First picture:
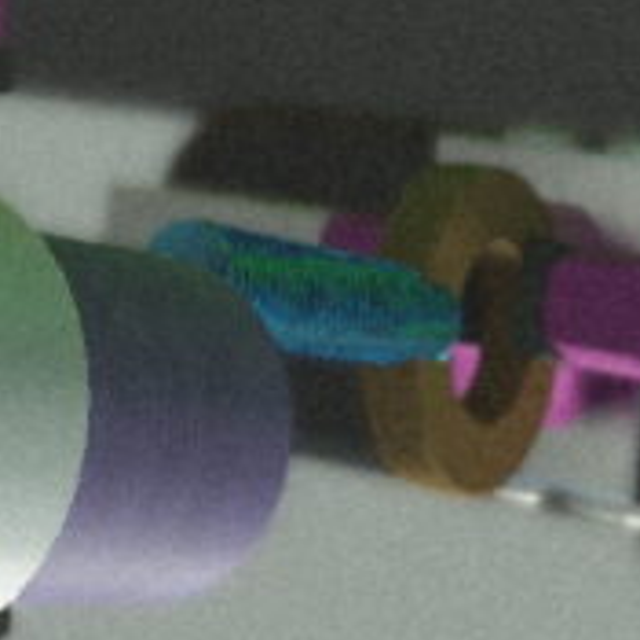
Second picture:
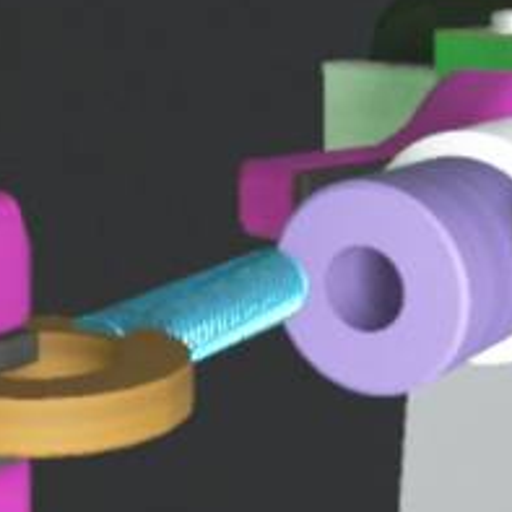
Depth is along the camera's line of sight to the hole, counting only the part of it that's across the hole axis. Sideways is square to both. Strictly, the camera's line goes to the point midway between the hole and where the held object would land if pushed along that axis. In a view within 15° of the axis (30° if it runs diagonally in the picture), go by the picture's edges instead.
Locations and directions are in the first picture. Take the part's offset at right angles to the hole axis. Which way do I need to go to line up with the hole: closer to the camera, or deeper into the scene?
Deeper into the scene.
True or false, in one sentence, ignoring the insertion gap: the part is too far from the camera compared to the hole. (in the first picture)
False, it is not too far from the camera.
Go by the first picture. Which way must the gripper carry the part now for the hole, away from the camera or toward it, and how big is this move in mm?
Away from the camera, 0.6 mm.
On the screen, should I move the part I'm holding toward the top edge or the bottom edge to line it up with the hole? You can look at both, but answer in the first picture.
bottom
